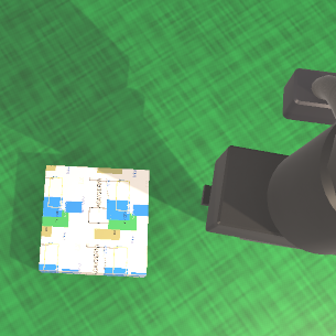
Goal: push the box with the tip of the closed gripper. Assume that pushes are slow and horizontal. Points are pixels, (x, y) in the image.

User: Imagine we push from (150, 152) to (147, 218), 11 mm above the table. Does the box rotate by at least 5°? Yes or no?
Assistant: Yes
